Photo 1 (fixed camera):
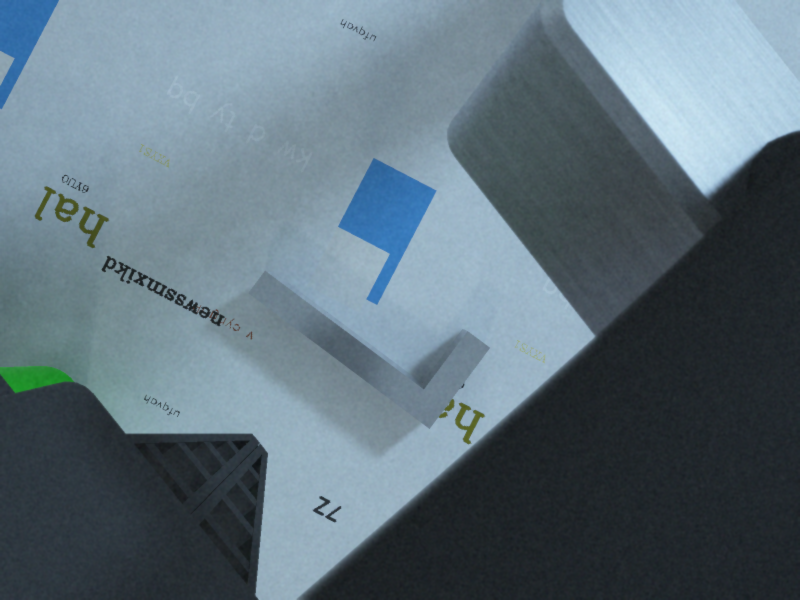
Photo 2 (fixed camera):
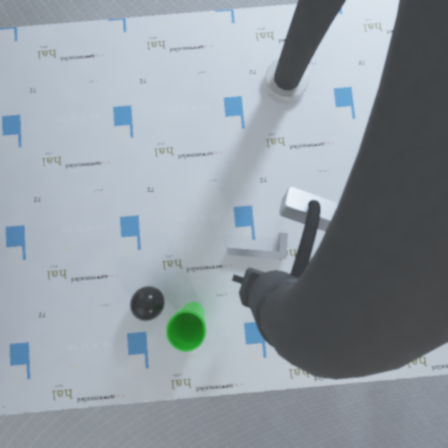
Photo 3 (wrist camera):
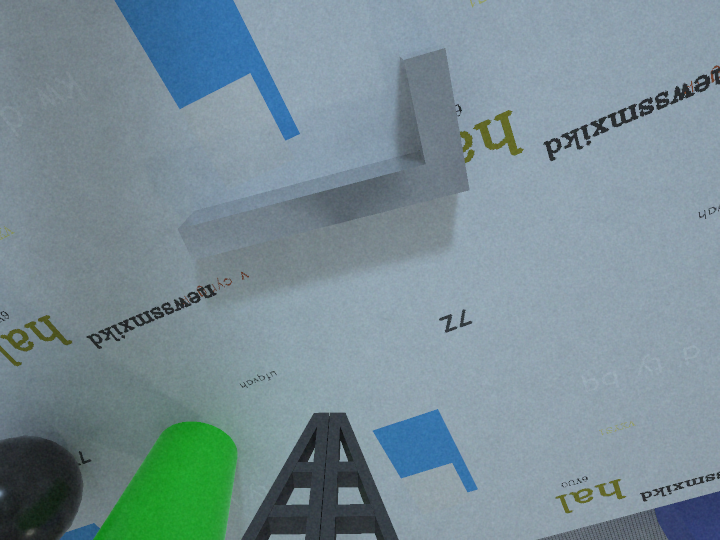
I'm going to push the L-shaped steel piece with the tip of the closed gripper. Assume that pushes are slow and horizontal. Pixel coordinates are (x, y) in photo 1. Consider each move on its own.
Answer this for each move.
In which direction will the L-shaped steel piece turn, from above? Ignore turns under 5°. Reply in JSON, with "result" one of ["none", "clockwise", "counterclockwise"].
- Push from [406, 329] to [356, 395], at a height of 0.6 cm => {"result": "clockwise"}
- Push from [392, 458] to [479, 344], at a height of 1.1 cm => {"result": "counterclockwise"}
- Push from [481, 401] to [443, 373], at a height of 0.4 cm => {"result": "none"}
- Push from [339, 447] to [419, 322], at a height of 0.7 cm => {"result": "counterclockwise"}
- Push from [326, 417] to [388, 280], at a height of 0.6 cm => {"result": "clockwise"}
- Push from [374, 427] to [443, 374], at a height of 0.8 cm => {"result": "counterclockwise"}
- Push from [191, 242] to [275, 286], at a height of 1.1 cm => {"result": "none"}
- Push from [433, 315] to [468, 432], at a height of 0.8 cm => {"result": "clockwise"}
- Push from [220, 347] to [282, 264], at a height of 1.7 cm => {"result": "clockwise"}
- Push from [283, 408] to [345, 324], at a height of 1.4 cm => {"result": "clockwise"}
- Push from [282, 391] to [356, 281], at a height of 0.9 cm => {"result": "clockwise"}
